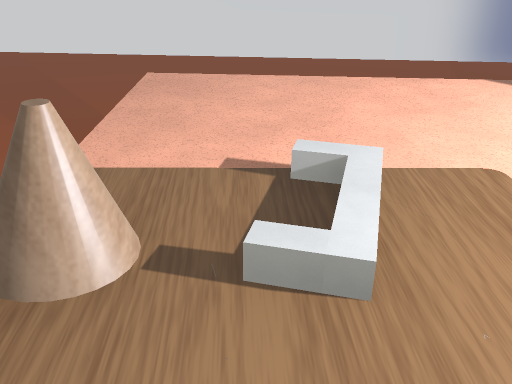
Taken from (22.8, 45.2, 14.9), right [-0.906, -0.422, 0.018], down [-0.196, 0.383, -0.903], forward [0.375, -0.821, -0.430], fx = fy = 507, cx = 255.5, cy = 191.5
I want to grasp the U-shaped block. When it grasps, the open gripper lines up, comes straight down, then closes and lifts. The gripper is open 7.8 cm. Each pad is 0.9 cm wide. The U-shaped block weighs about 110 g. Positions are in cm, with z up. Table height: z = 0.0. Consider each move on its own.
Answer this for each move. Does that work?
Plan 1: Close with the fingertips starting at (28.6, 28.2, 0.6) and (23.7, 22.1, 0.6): No.
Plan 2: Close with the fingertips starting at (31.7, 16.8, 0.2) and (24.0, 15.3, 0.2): Yes.
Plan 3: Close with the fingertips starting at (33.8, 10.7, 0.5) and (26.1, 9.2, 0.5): No.
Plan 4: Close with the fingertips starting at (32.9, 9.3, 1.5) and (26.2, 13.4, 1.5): No.
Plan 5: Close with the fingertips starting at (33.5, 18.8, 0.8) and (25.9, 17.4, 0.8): Yes.
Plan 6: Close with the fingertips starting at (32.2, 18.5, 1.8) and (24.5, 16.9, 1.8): Yes.
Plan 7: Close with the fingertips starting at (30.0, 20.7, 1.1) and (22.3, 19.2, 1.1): Yes.
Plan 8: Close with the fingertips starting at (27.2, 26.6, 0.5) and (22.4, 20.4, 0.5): No.
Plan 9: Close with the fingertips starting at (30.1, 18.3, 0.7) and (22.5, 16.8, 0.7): Yes.
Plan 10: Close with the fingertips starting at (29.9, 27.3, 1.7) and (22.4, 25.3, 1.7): No.
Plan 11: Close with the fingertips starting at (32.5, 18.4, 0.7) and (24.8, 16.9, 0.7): Yes.
